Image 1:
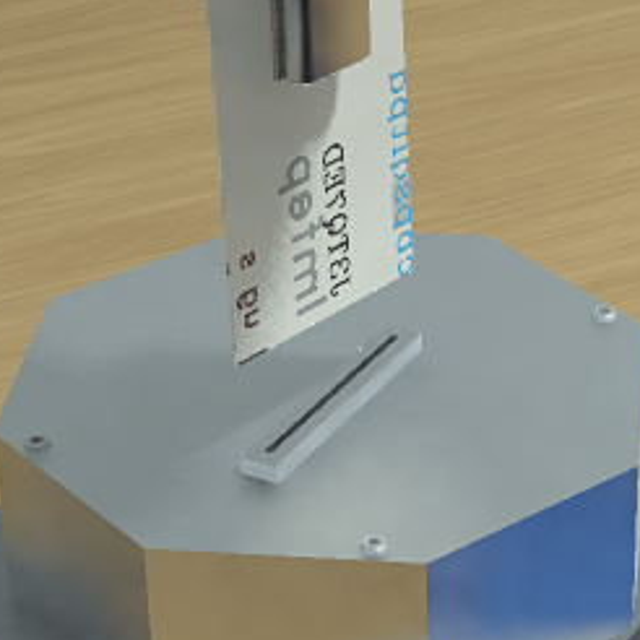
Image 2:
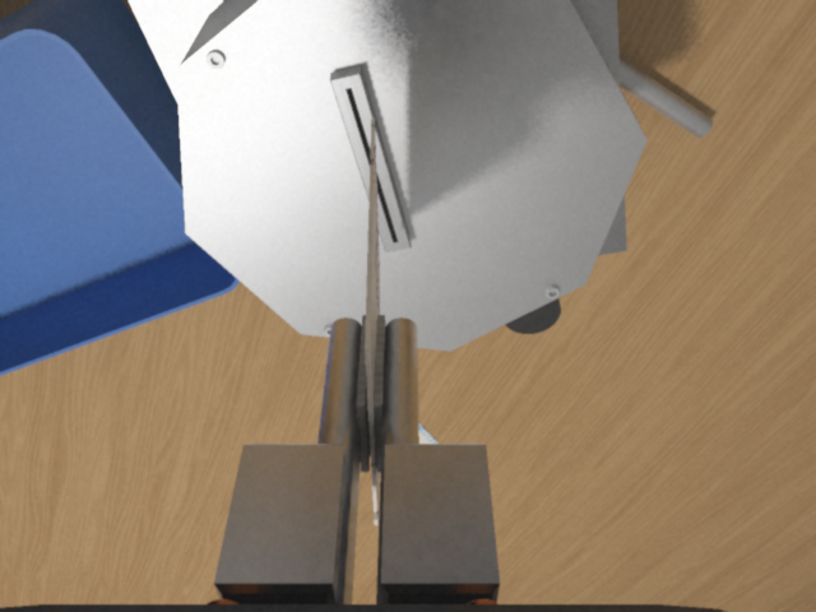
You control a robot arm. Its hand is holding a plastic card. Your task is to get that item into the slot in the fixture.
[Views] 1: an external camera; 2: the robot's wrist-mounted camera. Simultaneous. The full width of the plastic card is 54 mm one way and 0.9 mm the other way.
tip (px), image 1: (326, 317)
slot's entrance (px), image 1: (333, 392)
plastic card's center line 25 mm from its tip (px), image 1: (319, 212)
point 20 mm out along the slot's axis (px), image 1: (330, 311)
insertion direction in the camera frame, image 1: [-0.01, 0.82, 0.57]
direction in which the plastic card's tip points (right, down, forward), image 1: [0.01, 0.83, 0.56]
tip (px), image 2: (376, 204)
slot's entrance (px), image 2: (374, 171)
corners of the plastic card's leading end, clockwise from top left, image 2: (371, 121), (375, 121), (380, 275), (377, 275)
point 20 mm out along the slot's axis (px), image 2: (371, 208)
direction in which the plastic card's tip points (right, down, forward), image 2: [-0.03, -0.66, 0.75]
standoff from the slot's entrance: 18 mm
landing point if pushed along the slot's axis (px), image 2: (378, 171)
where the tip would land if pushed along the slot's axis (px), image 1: (328, 390)

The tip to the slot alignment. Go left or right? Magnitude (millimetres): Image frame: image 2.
1 mm left

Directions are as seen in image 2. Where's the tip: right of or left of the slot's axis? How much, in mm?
1 mm right

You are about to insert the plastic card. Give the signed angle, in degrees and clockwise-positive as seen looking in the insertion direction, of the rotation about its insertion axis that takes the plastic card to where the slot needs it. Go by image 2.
-13°

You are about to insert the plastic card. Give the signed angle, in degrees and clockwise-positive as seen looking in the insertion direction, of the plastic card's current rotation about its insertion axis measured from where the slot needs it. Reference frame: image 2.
+13°

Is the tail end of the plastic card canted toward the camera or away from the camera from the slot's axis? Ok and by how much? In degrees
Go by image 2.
1 degree toward
